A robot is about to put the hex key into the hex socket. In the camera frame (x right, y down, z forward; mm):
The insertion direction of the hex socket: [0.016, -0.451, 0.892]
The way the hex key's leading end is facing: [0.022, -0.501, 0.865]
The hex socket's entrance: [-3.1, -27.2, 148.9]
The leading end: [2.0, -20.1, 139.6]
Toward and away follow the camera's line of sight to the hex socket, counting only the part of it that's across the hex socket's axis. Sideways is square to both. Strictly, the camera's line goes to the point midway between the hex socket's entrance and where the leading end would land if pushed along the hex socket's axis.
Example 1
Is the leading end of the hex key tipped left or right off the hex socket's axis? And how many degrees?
0 degrees
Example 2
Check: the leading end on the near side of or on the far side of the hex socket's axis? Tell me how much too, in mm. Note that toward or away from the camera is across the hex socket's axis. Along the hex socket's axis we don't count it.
1.8 mm to the far side
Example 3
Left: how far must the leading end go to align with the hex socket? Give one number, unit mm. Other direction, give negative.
5.5
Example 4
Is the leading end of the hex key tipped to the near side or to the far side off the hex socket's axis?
near side
